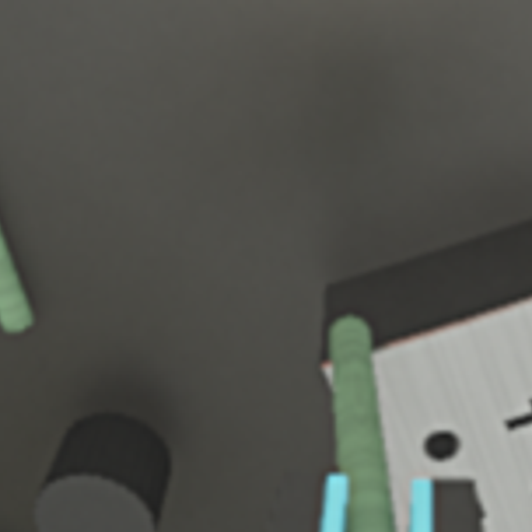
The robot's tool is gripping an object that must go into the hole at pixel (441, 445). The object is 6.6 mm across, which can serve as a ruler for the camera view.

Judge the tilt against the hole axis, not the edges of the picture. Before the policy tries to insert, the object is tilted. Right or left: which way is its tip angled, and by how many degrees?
Left, 3 degrees
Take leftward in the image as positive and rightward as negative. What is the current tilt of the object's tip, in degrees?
3°
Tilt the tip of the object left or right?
Right
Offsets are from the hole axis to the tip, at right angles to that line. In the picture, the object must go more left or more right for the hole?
More right
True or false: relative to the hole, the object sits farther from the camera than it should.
False
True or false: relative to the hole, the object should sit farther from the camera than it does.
True
